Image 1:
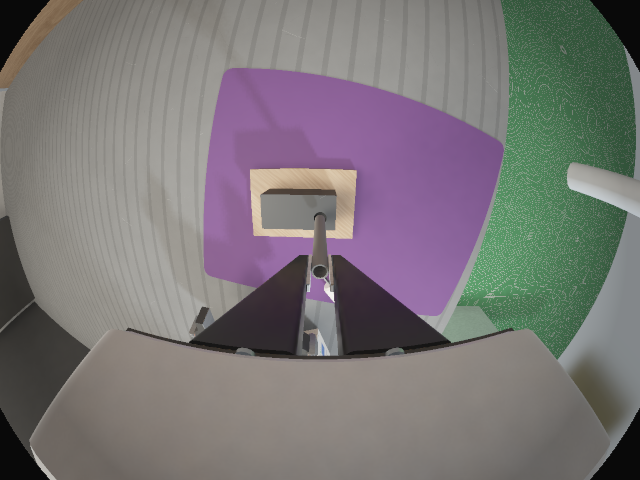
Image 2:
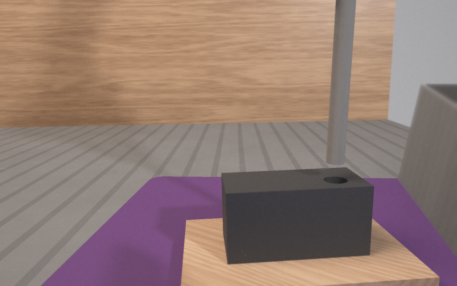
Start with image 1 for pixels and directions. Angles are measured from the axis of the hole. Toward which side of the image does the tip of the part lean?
Left
